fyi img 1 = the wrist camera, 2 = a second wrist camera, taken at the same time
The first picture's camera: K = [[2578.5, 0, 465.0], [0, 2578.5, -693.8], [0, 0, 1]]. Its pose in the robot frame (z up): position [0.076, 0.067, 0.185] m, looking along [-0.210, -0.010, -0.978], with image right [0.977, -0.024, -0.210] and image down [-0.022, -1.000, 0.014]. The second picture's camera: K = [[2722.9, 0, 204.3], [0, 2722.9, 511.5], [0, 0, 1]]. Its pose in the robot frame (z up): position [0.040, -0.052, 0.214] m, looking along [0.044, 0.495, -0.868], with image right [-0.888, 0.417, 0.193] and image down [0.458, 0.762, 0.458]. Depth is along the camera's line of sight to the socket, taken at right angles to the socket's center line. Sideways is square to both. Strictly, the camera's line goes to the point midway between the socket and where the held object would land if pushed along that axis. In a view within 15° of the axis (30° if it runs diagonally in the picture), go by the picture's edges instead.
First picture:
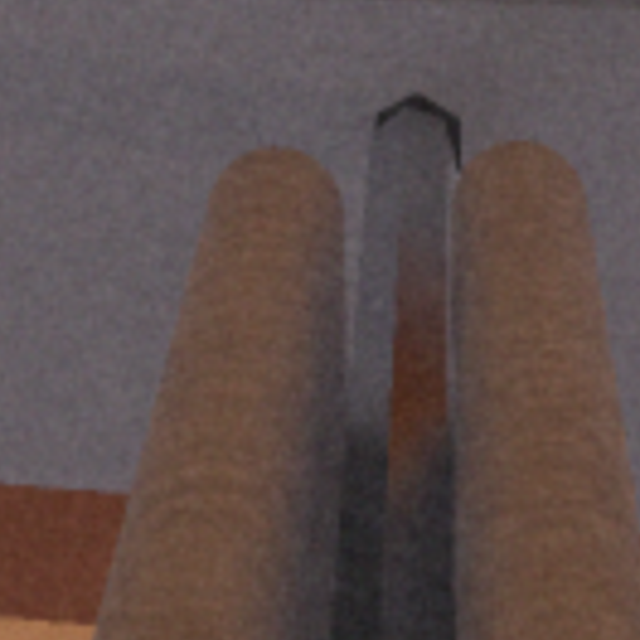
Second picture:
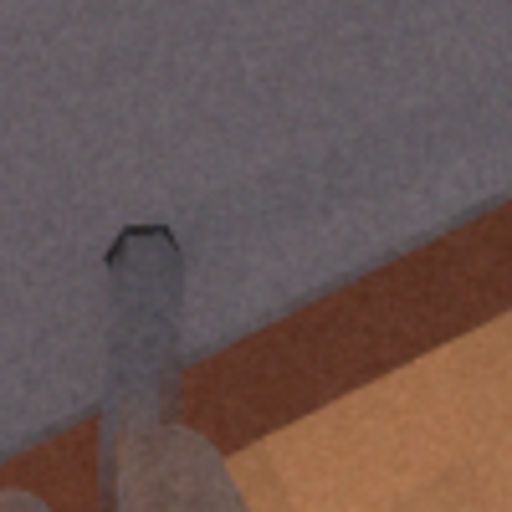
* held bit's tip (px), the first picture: (413, 148)
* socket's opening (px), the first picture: (418, 142)
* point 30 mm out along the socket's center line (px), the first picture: (255, 378)
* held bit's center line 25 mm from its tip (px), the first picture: (406, 333)
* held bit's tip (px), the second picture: (147, 260)
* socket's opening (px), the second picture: (144, 258)
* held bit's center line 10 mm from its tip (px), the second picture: (144, 338)
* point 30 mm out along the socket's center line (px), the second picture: (238, 461)
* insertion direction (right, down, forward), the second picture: [-0.19, -0.46, 0.87]
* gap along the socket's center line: 0.8 mm
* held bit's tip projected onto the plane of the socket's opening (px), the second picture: (144, 256)
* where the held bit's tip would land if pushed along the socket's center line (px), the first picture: (416, 143)

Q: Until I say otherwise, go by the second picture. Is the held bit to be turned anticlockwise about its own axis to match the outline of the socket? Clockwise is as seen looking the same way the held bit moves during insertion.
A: no

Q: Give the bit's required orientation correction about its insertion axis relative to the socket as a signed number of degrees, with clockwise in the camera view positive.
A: 9°

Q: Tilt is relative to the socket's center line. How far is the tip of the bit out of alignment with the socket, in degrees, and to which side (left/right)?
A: 13 degrees, right

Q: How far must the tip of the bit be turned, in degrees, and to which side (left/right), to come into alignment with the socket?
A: 13 degrees, left
